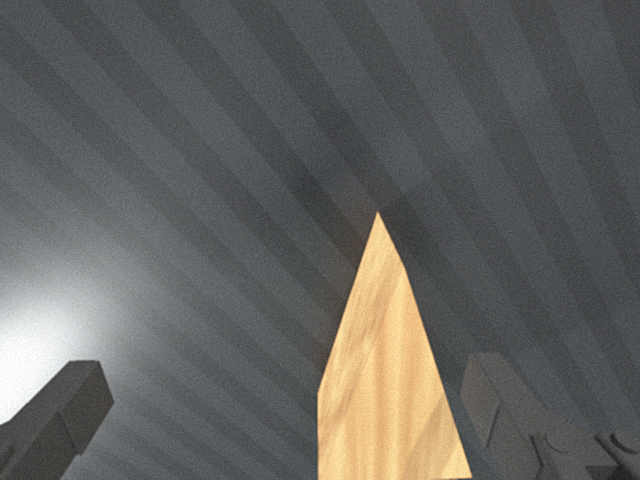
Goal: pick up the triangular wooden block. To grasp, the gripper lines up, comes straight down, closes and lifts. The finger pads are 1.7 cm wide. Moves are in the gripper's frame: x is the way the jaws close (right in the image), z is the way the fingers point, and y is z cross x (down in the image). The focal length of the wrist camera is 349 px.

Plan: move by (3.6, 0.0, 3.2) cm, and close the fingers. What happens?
It's held firmly, and lifts cleanly.

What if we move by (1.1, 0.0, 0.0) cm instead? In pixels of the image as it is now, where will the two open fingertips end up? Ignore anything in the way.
(144, 380) and (500, 374)

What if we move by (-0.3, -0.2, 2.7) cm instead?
(138, 320) and (429, 315)
